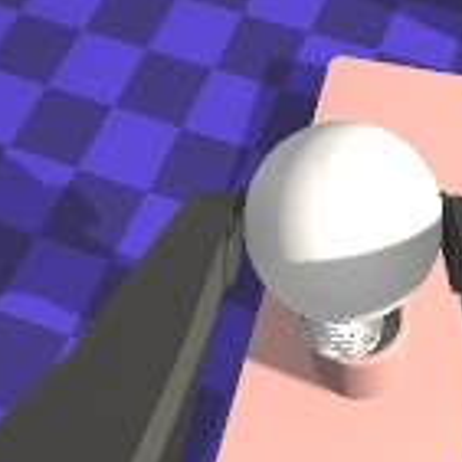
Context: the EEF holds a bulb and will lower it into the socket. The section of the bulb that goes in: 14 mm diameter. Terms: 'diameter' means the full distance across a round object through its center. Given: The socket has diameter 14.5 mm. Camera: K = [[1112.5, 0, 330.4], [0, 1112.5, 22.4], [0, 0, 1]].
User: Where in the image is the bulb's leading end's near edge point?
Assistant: (343, 361)
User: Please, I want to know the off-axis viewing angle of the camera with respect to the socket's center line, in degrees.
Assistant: 23
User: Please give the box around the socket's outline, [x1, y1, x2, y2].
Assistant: [314, 274, 401, 356]
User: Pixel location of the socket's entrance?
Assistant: (358, 314)
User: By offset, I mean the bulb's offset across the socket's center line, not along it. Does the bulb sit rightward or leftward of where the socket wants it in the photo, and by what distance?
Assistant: Leftward, 2.8 mm
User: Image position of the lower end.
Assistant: (341, 323)
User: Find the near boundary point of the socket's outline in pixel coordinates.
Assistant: (360, 356)
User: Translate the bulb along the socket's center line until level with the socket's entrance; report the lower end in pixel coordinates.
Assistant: (341, 325)
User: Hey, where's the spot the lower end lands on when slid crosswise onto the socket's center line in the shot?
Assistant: (358, 312)
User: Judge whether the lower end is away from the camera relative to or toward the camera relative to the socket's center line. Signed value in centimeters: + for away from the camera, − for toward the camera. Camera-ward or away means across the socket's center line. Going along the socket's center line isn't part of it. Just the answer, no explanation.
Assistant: -0.17
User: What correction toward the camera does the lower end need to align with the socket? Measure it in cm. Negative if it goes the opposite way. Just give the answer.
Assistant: -0.17
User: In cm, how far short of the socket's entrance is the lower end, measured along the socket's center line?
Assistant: 0.07 cm
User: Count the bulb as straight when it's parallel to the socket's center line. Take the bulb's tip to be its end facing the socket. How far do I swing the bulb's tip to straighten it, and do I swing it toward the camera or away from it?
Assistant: 4°, away from the camera
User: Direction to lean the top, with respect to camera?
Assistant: Toward the camera.
